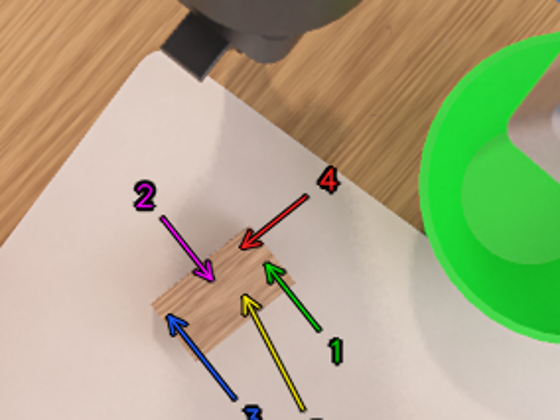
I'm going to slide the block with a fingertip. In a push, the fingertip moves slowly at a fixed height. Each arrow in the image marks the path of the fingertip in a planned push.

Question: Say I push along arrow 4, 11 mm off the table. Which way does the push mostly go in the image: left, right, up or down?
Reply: left

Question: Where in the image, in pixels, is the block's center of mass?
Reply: [222, 292]

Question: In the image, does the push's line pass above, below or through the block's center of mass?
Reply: Above it

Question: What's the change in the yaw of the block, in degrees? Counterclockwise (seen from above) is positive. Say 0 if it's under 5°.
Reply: 14
